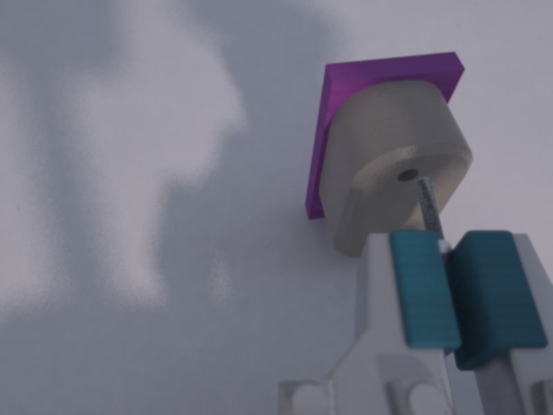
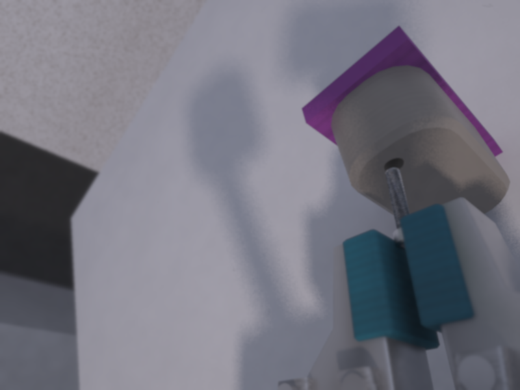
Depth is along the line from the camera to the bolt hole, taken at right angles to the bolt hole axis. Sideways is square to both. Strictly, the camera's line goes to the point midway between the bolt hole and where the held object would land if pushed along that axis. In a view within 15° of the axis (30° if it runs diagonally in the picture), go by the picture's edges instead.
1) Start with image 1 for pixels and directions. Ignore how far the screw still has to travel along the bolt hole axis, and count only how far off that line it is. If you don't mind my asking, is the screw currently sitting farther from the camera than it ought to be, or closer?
closer

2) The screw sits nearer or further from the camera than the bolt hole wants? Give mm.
Nearer, 3.4 mm.

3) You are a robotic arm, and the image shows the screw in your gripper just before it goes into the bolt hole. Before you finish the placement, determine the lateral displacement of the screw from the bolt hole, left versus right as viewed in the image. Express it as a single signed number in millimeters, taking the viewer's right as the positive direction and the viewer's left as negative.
+2.2 mm

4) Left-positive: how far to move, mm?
2.2 mm

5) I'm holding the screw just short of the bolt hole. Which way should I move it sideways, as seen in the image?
Left.

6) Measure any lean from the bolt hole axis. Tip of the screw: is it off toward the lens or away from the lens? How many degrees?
Away from the lens, 5°

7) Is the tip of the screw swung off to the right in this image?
Yes.

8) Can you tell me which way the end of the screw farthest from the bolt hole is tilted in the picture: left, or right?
Left

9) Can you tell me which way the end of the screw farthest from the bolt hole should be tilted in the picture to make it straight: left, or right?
Right
